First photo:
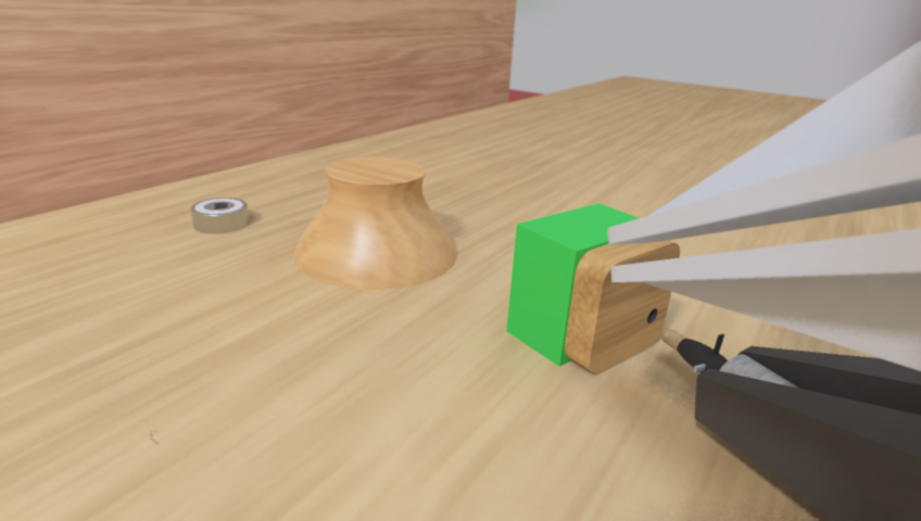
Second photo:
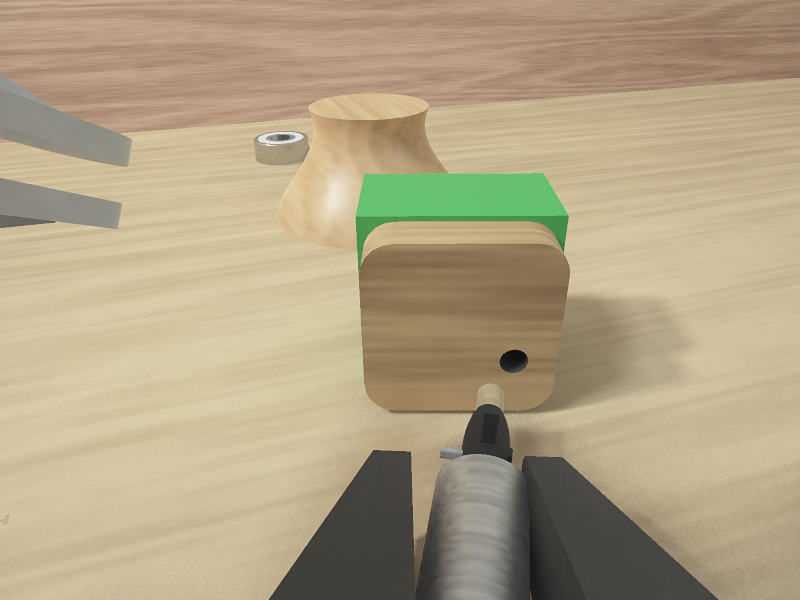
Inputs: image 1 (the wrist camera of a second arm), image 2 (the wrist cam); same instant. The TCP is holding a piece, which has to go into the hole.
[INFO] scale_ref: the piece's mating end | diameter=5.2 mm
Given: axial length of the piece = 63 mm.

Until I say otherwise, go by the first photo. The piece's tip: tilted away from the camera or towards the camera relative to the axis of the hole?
away
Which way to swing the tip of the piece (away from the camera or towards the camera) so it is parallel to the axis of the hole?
towards
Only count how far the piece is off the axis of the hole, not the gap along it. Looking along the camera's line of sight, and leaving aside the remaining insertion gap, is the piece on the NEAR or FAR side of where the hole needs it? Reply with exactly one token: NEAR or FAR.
NEAR
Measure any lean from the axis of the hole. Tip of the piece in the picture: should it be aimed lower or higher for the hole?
lower
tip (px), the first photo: (667,335)
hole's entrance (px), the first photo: (652,316)
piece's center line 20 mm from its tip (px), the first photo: (718,368)
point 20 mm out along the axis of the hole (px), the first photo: (705,342)
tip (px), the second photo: (491,393)
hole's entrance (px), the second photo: (513,361)
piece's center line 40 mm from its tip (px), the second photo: (474,574)
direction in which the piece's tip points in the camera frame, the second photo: [0.18, -0.51, 0.84]
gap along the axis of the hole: 10.1 mm
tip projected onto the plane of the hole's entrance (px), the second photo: (485,362)
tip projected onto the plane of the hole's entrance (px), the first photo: (641,321)
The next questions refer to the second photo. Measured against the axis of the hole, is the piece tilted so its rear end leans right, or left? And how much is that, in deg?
left, 10°
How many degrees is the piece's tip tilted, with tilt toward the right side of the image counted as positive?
10°
